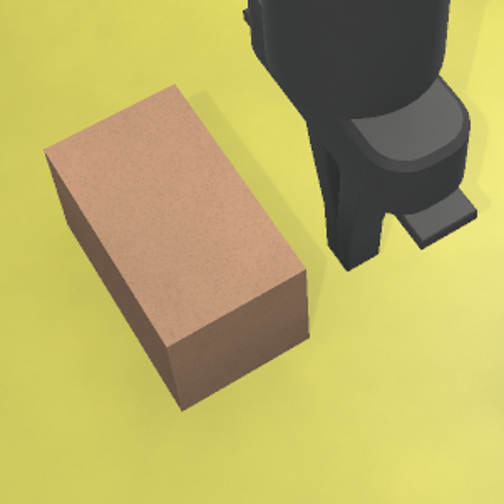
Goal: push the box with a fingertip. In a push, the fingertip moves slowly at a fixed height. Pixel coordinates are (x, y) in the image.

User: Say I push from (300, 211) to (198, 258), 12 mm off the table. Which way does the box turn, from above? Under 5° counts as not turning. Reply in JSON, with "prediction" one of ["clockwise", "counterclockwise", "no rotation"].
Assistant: {"prediction": "no rotation"}

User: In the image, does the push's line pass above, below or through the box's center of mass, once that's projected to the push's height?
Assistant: Through it

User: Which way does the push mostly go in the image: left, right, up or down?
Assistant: left
